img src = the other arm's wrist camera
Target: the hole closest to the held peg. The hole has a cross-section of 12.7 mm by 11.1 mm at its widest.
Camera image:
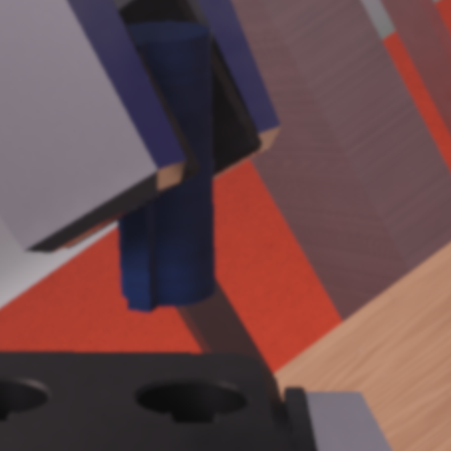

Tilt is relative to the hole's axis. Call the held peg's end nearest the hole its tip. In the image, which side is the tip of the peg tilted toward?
Right
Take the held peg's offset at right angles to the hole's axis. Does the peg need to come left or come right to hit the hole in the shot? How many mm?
Right, 2.6 mm
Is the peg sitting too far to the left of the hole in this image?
Yes
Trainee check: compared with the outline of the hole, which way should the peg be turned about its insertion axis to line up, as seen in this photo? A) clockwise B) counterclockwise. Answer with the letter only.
B
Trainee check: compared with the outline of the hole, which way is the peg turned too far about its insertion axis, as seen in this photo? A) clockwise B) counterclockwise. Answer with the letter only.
A
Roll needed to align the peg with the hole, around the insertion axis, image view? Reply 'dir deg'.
ccw 28
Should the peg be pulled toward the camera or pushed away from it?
pulled
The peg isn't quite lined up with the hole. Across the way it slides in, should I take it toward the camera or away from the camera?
toward
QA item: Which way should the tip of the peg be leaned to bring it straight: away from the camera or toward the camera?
The tip should be leaned 6° toward the camera.
